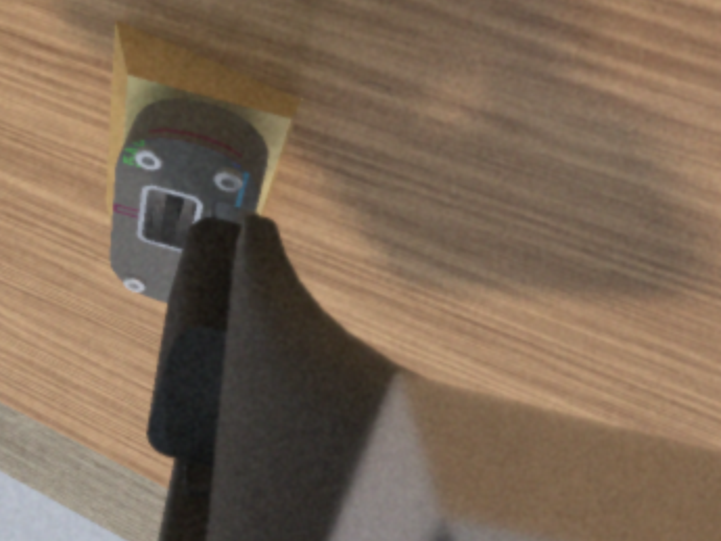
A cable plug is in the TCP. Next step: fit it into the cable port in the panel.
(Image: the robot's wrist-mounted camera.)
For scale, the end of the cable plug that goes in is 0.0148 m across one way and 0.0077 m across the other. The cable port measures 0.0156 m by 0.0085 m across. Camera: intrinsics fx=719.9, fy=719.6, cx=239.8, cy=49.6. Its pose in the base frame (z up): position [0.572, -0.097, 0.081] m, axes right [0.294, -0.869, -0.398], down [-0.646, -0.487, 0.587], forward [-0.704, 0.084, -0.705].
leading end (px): (224, 248)
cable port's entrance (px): (168, 220)
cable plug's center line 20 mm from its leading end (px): (221, 329)
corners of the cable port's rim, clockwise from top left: (147, 187), (198, 200), (187, 250), (141, 237)
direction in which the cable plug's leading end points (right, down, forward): [0.00, -0.25, 0.97]
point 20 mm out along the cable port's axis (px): (131, 330)
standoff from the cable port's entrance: 7.2 mm
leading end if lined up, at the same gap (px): (156, 256)
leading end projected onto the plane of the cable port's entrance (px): (234, 210)
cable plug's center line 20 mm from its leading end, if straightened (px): (191, 374)

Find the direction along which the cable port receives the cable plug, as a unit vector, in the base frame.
[-0.03, 0.20, -0.98]

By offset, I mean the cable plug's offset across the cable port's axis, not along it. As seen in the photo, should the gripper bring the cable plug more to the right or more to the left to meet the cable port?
It should bring it more to the left.

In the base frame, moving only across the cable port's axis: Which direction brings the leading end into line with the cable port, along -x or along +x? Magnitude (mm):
9.4 mm -x

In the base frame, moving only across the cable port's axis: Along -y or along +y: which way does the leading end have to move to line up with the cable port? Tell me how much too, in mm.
8.8 mm +y

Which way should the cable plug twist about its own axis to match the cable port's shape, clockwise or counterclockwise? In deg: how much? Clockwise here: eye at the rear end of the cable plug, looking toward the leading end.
4° counterclockwise

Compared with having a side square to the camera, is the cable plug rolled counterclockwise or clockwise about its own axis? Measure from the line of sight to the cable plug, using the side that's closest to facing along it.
clockwise

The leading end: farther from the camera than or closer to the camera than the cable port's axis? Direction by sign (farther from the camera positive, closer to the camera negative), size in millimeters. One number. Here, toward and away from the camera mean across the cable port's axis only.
-8.5

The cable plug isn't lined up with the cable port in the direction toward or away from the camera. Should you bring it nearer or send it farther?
Farther

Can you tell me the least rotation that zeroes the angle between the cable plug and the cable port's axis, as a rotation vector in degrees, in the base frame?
[-2, -29, -6]

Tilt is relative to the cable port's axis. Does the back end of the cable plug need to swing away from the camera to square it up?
Yes

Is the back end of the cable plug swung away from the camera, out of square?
No

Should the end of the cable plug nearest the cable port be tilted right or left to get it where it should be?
right
